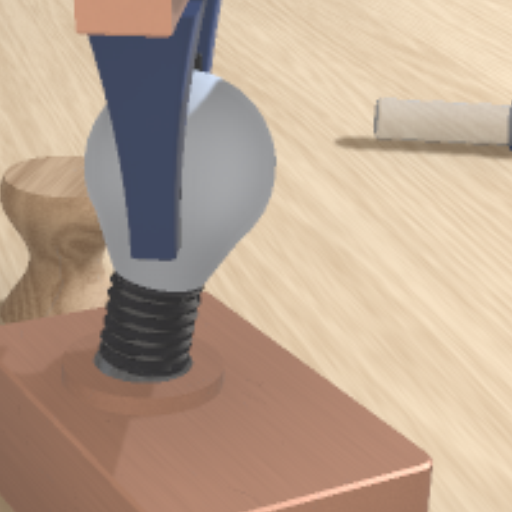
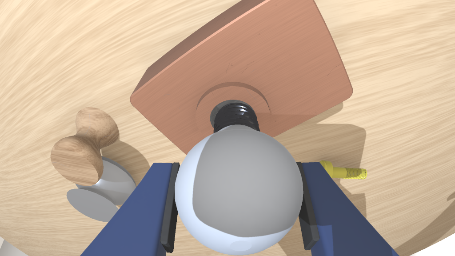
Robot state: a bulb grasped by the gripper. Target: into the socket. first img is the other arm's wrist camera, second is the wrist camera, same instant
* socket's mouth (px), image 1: (143, 360)
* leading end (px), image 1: (142, 357)
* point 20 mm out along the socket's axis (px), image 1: (147, 257)
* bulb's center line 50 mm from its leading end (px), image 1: (193, 96)
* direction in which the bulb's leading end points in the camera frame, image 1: [-0.19, 0.95, 0.25]
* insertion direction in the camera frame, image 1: [-0.05, 0.96, 0.26]
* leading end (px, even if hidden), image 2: (235, 120)
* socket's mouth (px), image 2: (232, 119)
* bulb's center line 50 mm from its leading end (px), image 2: (240, 231)
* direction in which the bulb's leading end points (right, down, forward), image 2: [0.01, -0.52, 0.86]
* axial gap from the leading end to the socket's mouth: 1.2 mm
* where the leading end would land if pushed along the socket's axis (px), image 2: (235, 119)
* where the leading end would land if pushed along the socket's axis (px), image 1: (142, 363)
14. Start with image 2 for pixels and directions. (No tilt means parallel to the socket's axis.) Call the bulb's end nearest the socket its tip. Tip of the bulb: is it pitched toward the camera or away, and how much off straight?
Away, 8°
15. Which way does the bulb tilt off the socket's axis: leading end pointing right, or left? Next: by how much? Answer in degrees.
0°
